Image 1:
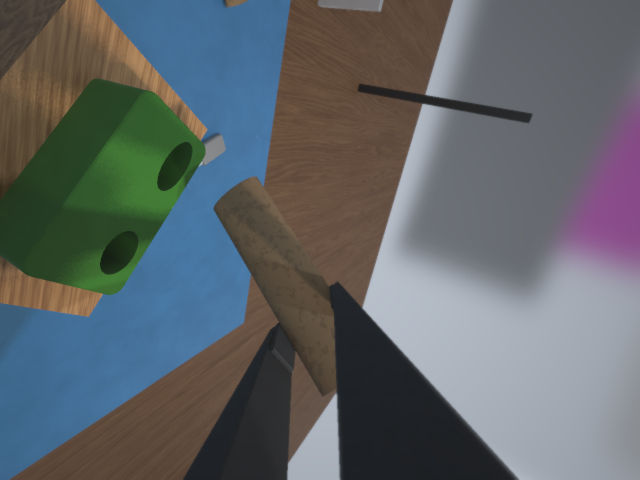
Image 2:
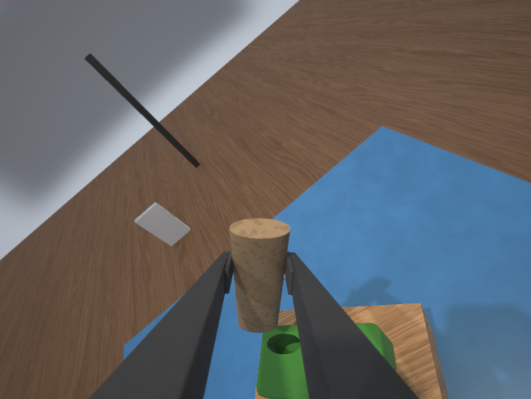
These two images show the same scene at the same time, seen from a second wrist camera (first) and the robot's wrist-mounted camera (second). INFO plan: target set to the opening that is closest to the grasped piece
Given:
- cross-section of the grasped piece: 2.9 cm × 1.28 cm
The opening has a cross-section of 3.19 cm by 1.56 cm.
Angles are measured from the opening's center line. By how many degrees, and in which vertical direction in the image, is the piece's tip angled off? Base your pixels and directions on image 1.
32.7° up
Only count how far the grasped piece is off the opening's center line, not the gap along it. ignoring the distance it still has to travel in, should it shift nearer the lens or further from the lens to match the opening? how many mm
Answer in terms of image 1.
nearer the lens, 3 mm
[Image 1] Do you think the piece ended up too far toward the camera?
No
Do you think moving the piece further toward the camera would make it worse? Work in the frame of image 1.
No
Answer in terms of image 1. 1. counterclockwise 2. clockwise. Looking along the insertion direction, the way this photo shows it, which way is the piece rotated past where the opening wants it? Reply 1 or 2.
1
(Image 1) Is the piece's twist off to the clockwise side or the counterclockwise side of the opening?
counterclockwise
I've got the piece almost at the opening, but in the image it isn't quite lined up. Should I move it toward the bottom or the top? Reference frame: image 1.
top
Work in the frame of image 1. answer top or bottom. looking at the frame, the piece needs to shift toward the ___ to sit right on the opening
top
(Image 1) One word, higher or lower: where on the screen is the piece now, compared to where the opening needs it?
lower
